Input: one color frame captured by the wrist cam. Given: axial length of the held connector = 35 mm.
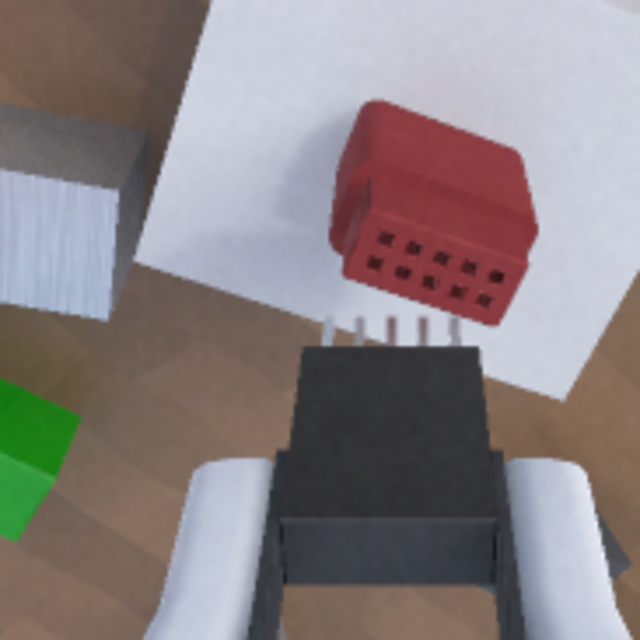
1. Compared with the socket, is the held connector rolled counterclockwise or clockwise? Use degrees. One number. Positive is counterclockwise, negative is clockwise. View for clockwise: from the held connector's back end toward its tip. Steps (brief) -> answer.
Across its tip, its midline runs from (325, 333) to (458, 333)
Matched to the socket, that would run from (329, 313) to (453, 353)
So it's rolled about 21° counterclockwise
Answer: 21

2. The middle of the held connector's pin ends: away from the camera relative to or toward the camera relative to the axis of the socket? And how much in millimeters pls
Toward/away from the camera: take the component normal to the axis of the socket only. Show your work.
Tip at (391, 333), socket at (435, 271)
Gap along the axis ≈ 7.8 mm
Pushed straight in, it lands at (392, 298)
Its miss has a component of 25.9 px away from the camera
Scale that way ≈ 7.29 px/mm
Offset = 25.9 / 7.29 = 3.6 mm
Answer: Away, 3.6 mm

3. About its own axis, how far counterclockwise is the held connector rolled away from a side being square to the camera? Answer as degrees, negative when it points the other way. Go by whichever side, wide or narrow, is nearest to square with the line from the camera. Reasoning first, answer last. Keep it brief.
Across its tip, its midline runs from (325, 333) to (458, 333)
Square to the camera, that would run from (325, 332) to (458, 334)
So it's rolled about 1° counterclockwise
Answer: 1

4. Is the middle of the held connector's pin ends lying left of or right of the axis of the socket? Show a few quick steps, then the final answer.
Tip at (391, 333), socket at (435, 271)
Gap along the axis ≈ 7.8 mm
Pushed straight in, it lands at (392, 298)
Its miss has a component of 43.3 px left
Scale that way ≈ 8.45 px/mm
Offset = 43.3 / 8.45 = 5.1 mm
Answer: Left
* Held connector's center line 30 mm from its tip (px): (389, 515)
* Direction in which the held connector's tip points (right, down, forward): [0.00, -0.52, 0.86]
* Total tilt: 0°
